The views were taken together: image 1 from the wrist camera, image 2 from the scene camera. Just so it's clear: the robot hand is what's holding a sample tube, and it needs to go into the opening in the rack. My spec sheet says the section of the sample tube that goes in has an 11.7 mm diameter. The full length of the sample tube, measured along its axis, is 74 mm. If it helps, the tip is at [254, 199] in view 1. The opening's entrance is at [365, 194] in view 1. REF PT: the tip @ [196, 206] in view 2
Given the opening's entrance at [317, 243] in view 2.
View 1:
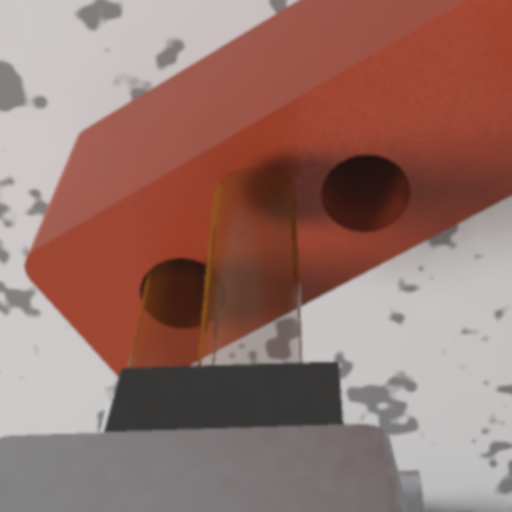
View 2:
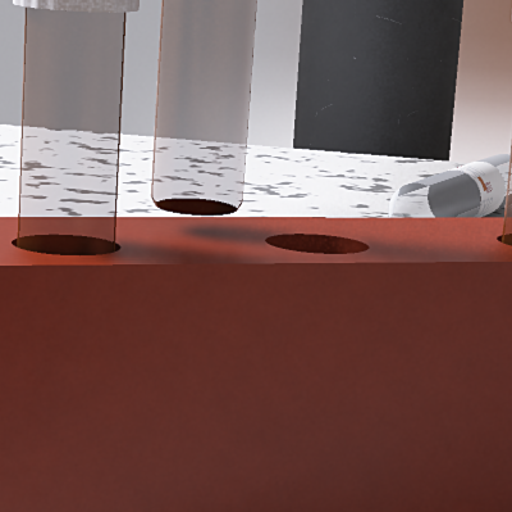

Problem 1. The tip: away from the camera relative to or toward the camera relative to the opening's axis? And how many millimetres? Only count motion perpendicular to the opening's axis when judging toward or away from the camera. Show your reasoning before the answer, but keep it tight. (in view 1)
View 1: tip at [254, 199], opening at [365, 194]
View 2: tip at [196, 206], opening at [317, 243]
Let g be the gap along the axis, d the offset away from view 1's camera, and s the offset to the right in view 1
s ≈ -16.0 mm
In view 1 it looks -1.4 mm out along the axis: 0.5 g + 0.86 d + 0.09 s = -1.4
In view 2 it looks 3.6 mm out along the axis: 0.98 g - 0.18 d - 0.02 s = 3.6
Solving: g = 3.0 mm, d = -1.7 mm
Answer: toward, 1.7 mm

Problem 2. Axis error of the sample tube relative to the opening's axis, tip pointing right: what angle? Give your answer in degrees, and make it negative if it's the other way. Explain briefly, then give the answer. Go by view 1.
Tip at [254, 199]
30 mm back along its center line: [251, 335]
If it were straight, that would be at [246, 327]
The difference has a component of 3.7 px right
At about 8.62 px/mm, that's 3.7 / 8.62 = 0.4 mm
Its tail end leans asin(0.4 / 30) = 1° that way, so its tip points left
Answer: -1

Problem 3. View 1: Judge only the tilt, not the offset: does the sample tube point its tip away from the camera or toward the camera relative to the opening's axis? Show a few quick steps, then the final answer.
If it were straight, the sample tube would be seen about 30° from end-on
It's seen about 32° from end-on
Its tail end leans 32 - 30 = 2° away from the camera, so its tip points toward the camera
Answer: toward
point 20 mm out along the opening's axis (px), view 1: [376, 271]
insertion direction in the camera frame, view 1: [-0.03, -0.45, 0.89]
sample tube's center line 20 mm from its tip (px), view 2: [206, 48]
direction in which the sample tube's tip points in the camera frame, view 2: [-0.07, 0.95, 0.29]
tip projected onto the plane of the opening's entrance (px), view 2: [194, 229]
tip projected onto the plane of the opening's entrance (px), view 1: [255, 188]
